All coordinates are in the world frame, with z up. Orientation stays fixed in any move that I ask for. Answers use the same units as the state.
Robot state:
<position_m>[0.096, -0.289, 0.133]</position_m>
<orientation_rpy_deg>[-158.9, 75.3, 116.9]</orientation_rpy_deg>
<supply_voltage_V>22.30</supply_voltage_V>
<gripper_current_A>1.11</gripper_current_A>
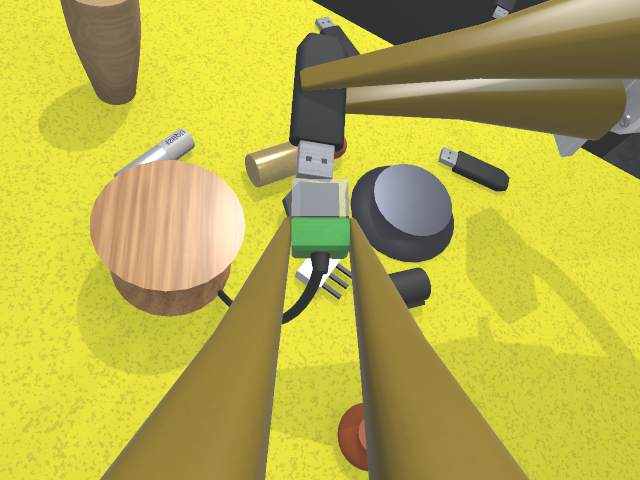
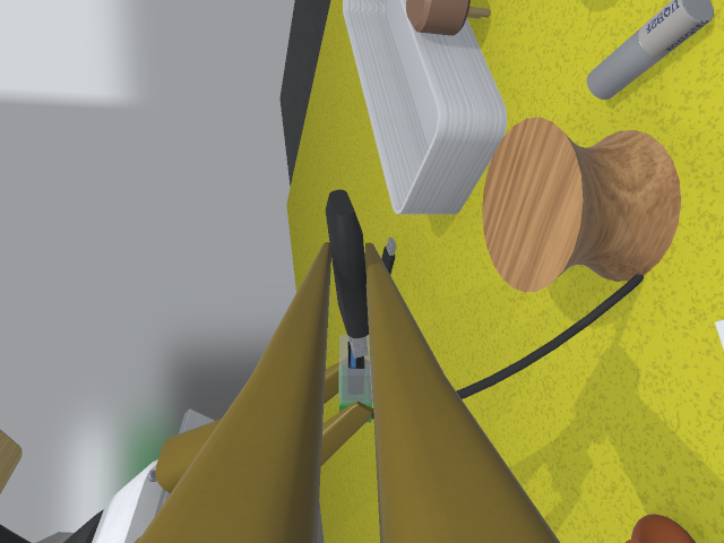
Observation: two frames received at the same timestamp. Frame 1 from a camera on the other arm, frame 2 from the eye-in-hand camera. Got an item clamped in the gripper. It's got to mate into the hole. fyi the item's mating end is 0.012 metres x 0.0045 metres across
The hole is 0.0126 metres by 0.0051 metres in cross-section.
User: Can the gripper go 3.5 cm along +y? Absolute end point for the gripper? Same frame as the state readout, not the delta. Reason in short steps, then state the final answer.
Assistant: Now at [0.096, -0.289, 0.133]
Move by [0.000, 0.035, 0.000]
x: 0.096 + 0.000 = 0.096
y: -0.289 + 0.035 = -0.254
z: 0.133 + 0.000 = 0.133
So: [0.096, -0.254, 0.133]
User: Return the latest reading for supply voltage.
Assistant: 22.30 V
